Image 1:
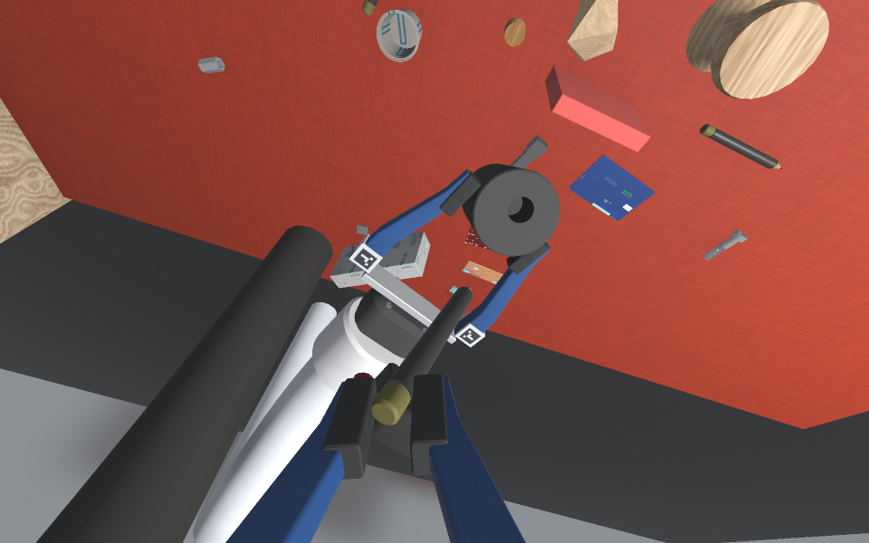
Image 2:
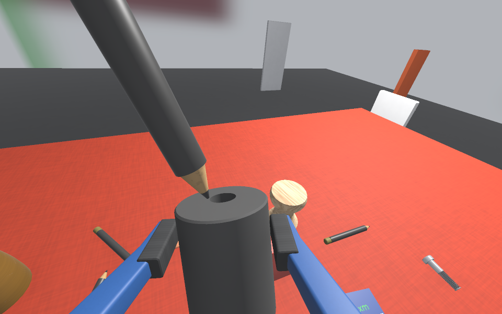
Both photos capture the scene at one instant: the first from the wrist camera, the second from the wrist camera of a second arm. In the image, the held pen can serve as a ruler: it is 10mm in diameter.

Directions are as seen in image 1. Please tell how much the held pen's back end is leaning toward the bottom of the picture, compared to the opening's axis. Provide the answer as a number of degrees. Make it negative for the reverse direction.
+1
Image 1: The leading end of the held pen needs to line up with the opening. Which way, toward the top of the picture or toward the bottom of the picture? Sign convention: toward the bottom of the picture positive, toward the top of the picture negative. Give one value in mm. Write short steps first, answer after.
Leading end at [469, 286], opening at [520, 210]
Gap along the axis ≈ 19.0 mm
Pushed straight in, it lands at [466, 275]
Its miss has a component of 64.7 px toward the bottom of the picture
Scale that way ≈ 1.57 px/mm
Offset = 64.7 / 1.57 = 41.2 mm
Answer: -41.2
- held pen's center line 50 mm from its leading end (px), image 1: [440, 329]
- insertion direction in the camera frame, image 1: [-0.03, -0.33, 0.94]
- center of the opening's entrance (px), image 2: [222, 197]
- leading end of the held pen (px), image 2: [208, 197]
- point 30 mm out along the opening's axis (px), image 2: [217, 148]
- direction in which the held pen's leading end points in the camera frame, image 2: [0.33, 0.86, 0.39]
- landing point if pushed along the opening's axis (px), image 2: [214, 251]
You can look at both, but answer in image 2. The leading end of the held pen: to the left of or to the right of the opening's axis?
left
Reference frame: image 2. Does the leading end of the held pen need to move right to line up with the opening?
yes
